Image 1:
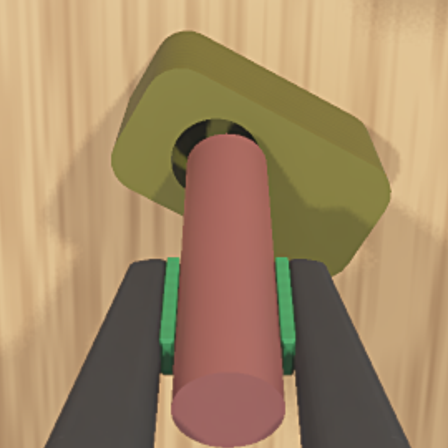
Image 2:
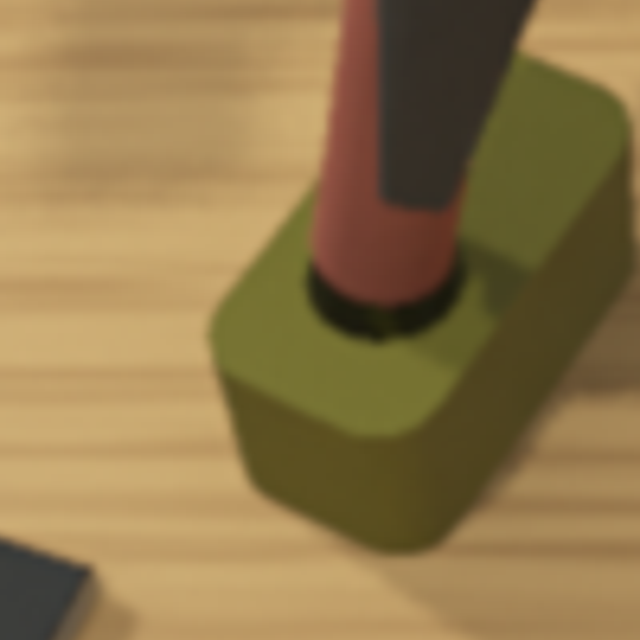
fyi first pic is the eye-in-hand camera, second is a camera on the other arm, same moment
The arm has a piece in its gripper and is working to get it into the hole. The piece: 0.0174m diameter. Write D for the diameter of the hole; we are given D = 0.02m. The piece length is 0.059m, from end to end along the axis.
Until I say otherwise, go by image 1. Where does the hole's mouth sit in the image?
(216,160)
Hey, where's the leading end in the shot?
(226,166)
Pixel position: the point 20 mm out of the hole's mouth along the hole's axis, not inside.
(214,205)
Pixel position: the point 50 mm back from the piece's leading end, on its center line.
(227,362)
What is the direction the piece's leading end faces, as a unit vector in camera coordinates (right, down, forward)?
[0.00, -0.46, 0.89]
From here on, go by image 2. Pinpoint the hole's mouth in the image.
(385,277)
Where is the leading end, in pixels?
(381,245)
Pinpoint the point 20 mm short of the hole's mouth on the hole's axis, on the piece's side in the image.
(368,175)
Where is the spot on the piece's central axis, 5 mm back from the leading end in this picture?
(386,220)
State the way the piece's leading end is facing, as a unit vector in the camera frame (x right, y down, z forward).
[-0.15, 0.52, 0.84]
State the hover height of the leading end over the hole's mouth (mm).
4 mm
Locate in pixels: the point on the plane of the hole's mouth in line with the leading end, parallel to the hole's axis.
(384,262)
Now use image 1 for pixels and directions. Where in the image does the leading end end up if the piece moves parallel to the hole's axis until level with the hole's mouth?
(226,159)
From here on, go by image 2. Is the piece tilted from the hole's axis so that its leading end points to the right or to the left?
Left
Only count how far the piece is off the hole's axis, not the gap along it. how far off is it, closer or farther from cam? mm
farther, 2 mm
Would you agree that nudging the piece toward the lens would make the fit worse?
No
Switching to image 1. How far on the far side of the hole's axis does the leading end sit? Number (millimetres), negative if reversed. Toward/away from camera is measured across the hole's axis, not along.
0
